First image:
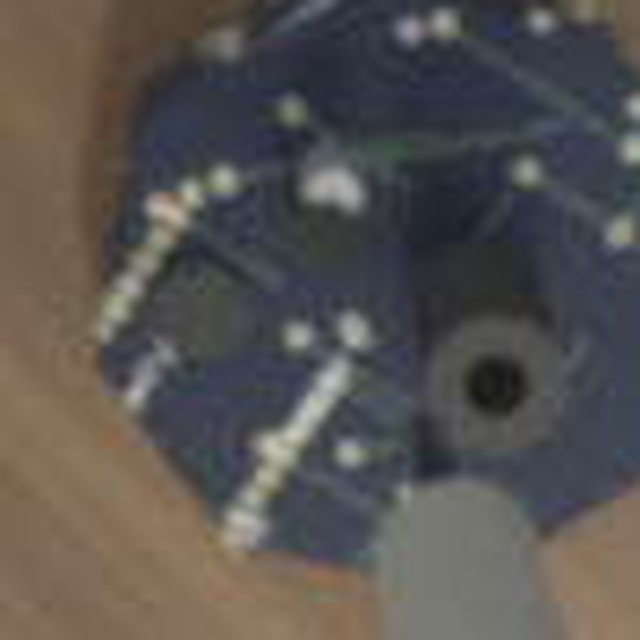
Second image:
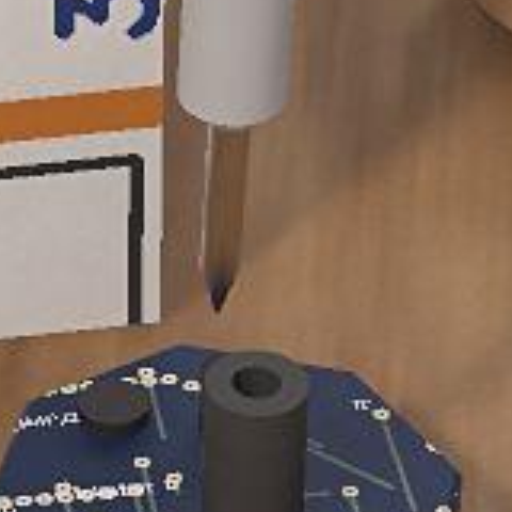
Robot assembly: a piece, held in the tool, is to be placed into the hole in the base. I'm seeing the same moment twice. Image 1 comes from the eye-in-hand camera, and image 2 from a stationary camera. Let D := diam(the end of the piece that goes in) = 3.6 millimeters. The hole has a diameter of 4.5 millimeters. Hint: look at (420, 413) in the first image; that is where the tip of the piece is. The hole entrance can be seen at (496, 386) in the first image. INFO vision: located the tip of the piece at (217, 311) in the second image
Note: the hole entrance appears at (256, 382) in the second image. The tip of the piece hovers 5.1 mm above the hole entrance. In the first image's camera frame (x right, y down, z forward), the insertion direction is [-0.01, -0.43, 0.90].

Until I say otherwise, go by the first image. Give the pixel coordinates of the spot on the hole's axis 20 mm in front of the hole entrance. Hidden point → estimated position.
(523, 500)

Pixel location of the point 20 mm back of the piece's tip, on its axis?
(449, 527)

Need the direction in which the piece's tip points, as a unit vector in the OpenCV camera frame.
[-0.04, -0.42, 0.91]

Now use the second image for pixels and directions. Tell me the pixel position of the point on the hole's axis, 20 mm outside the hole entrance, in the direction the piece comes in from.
(262, 207)

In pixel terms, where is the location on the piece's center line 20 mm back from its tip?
(228, 135)

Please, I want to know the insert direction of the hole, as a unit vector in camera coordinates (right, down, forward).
[0.08, 0.81, 0.58]

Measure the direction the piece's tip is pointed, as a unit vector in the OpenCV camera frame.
[0.05, 0.81, 0.59]

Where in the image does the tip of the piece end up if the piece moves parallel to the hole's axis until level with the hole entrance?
(216, 354)

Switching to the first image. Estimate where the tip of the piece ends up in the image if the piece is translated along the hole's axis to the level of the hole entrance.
(415, 385)

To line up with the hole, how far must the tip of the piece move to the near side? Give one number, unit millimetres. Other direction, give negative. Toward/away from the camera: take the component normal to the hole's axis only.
-1.2

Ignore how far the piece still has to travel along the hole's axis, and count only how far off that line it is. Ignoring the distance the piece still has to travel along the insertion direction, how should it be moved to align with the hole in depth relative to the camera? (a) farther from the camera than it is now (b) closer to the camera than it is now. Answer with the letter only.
a

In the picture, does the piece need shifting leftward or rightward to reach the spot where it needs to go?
It needs shifting rightward.

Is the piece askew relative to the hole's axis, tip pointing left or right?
Left
